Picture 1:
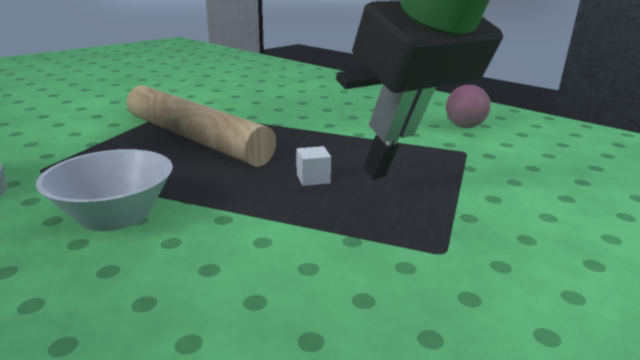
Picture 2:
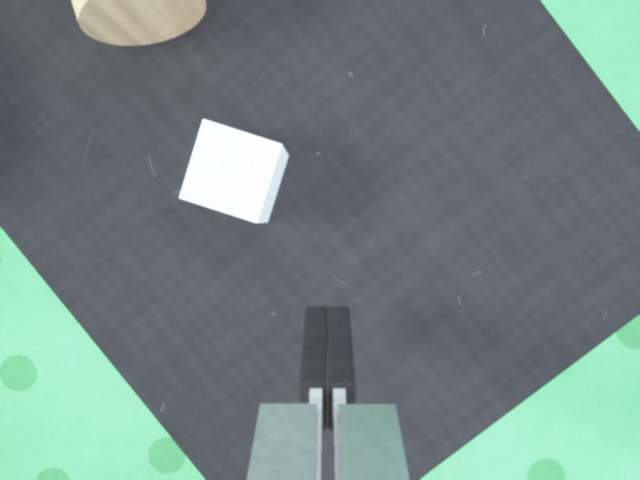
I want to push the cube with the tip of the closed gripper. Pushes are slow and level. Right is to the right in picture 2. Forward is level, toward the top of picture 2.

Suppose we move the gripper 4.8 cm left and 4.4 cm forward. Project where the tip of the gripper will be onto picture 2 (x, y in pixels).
[180, 192]

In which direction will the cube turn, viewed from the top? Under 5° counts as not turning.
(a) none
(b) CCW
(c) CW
c

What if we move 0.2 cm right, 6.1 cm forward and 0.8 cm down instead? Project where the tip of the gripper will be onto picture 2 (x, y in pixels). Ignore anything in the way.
[332, 143]

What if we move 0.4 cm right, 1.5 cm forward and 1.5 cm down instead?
[338, 275]
